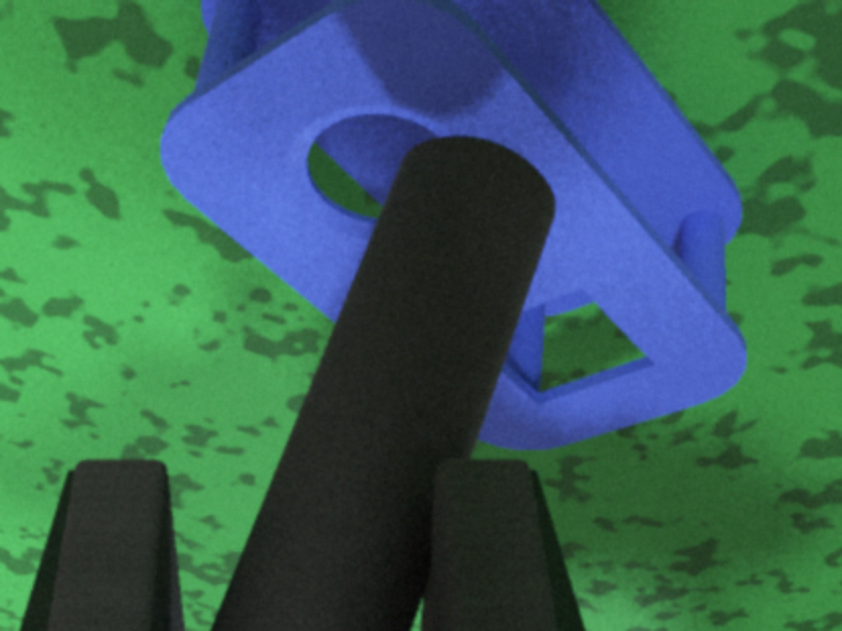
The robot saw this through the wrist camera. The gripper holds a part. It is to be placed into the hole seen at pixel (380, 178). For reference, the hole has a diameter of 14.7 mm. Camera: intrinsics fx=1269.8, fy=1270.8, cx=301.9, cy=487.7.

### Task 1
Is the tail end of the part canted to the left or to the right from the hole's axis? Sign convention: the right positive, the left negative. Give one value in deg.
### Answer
-12
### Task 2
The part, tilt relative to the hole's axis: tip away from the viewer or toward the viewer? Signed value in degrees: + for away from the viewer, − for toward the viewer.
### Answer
-8
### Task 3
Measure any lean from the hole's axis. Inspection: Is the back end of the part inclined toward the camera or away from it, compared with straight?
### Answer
The back end is inclined 8° away from the camera.
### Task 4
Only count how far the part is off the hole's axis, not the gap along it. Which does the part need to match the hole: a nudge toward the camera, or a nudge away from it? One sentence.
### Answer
It needs a nudge away from the camera.
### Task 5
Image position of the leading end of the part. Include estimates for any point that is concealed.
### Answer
(479, 185)
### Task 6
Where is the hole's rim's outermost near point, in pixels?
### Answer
(385, 120)
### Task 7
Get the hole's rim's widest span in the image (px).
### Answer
153
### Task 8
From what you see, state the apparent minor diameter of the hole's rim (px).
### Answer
109
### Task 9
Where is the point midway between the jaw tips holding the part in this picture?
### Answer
(302, 548)
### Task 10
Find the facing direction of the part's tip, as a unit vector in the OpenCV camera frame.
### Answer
[0.35, -0.87, 0.35]
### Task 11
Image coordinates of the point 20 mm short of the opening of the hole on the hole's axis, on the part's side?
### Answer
(353, 344)
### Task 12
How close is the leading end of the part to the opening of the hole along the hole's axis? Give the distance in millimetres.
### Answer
6 mm
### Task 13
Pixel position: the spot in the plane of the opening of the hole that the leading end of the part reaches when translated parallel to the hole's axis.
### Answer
(484, 136)
